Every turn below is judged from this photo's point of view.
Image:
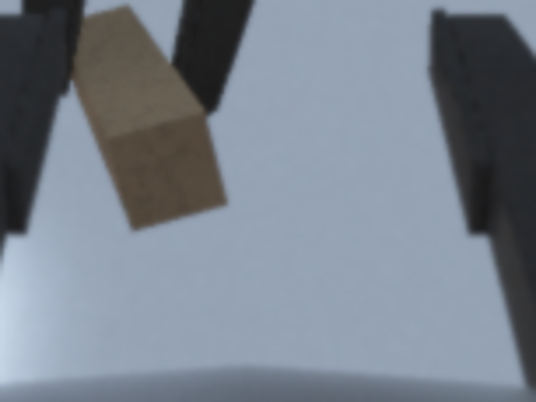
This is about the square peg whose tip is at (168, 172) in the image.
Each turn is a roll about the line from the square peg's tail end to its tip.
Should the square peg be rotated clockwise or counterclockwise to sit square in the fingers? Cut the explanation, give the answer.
clockwise
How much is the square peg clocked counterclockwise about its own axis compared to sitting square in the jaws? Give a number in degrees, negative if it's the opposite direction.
25
